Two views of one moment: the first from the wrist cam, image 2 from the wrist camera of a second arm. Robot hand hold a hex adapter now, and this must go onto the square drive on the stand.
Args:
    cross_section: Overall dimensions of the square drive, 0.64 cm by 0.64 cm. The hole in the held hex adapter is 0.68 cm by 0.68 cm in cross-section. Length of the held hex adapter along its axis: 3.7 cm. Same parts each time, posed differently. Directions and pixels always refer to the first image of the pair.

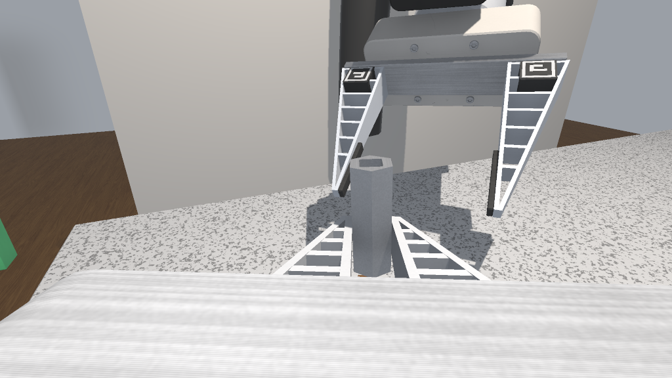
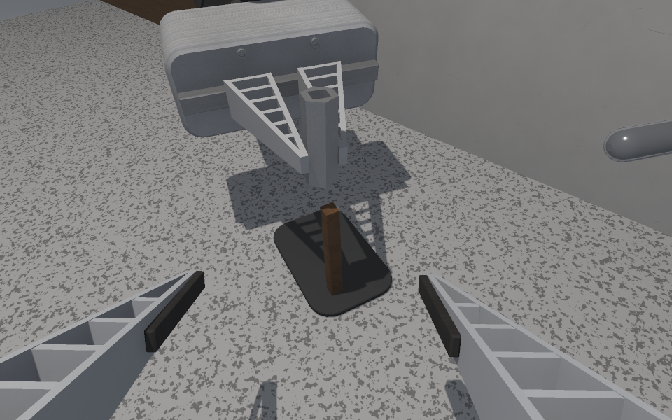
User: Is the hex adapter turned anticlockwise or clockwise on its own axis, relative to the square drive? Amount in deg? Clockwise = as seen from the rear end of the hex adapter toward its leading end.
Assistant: Clockwise, 7°

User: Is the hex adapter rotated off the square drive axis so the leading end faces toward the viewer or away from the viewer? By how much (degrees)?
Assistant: Away, 1°
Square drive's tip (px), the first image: (367, 280)
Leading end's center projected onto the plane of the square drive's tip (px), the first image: (370, 292)

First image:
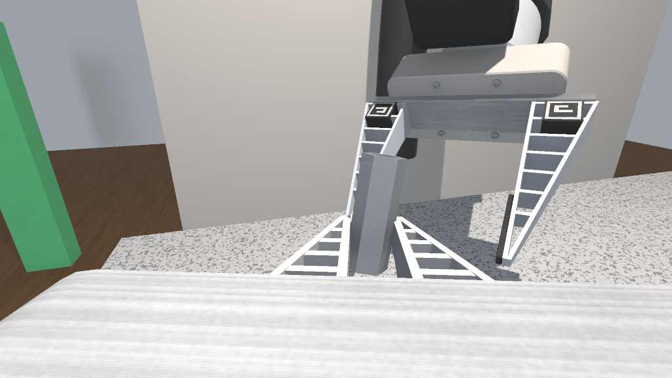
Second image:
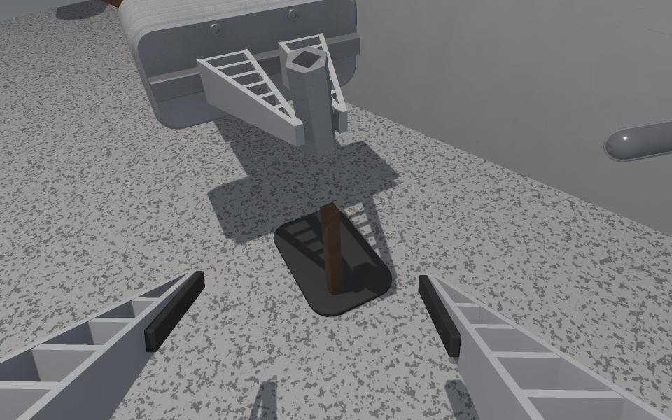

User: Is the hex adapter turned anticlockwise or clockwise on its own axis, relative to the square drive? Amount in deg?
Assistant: Anticlockwise, 28°

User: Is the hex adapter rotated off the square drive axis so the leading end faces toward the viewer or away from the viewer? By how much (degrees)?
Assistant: Toward, 11°
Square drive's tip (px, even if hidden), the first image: (363, 322)
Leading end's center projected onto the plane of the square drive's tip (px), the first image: (364, 333)

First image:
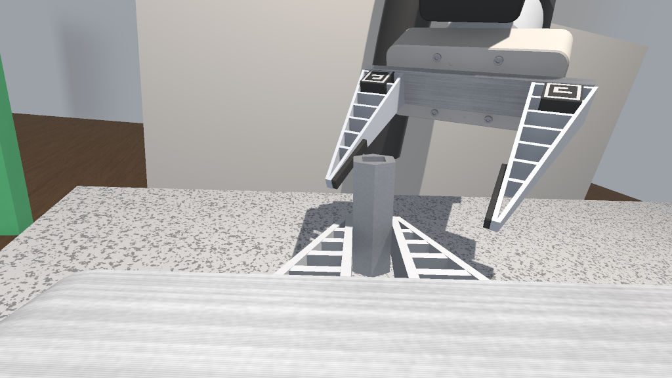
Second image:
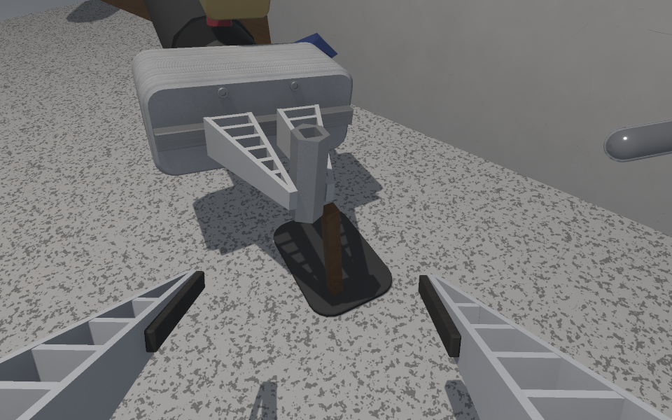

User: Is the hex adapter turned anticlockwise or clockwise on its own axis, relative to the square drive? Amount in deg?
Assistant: Clockwise, 1°
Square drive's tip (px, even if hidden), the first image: (337, 267)
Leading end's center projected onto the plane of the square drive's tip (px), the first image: (369, 271)
